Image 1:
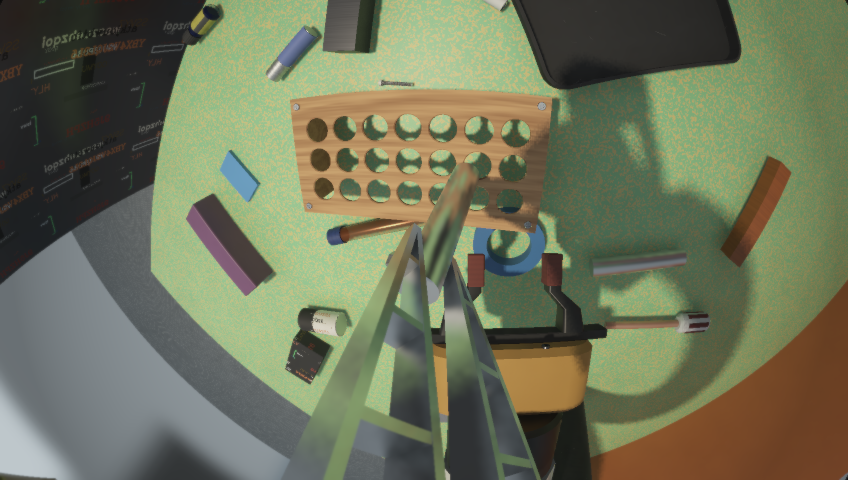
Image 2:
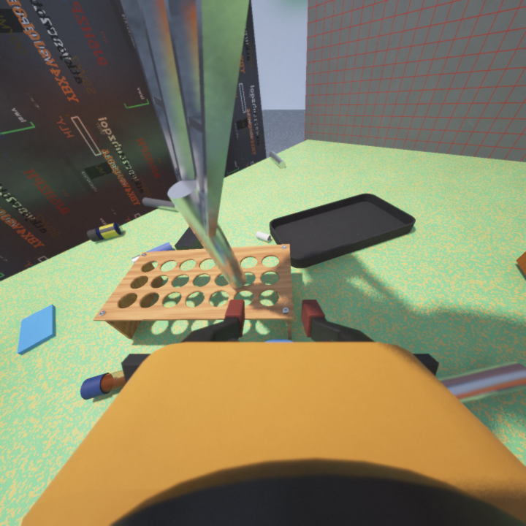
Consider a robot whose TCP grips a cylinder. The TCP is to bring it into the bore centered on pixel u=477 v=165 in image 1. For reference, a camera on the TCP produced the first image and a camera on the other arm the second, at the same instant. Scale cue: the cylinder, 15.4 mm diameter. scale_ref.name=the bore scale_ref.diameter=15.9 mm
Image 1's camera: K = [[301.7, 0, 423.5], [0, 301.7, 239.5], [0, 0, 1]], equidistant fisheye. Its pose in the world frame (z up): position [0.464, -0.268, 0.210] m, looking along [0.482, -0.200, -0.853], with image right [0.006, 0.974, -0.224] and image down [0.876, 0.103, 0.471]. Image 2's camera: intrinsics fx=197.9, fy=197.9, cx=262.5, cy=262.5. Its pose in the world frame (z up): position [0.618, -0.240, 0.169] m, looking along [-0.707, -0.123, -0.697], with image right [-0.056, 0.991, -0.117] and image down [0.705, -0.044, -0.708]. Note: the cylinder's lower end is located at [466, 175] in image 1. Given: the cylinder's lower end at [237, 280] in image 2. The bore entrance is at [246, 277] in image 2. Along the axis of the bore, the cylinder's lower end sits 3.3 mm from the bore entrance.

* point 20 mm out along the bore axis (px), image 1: [475, 175]
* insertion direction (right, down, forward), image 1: [0.22, -0.47, 0.85]
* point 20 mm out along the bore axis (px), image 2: [241, 261]
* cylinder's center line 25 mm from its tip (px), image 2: [227, 263]
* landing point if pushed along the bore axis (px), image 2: [238, 282]
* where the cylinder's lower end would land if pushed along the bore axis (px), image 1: [466, 173]

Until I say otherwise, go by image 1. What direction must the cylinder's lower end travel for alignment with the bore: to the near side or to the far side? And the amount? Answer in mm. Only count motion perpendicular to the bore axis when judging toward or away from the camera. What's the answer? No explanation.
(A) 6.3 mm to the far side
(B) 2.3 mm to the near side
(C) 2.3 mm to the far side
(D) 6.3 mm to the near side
D

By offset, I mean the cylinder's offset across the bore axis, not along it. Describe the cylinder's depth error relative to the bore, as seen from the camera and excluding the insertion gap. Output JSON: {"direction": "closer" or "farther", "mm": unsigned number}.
{"direction": "farther", "mm": 6.3}

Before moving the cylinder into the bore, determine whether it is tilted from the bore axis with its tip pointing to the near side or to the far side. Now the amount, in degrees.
11° to the near side

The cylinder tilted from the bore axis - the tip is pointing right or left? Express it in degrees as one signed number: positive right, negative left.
2

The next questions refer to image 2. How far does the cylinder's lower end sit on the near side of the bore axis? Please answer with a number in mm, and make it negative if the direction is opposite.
2.7

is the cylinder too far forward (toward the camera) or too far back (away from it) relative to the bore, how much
too far forward, 2.7 mm

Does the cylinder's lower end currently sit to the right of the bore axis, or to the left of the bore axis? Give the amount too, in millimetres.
7.4 mm left
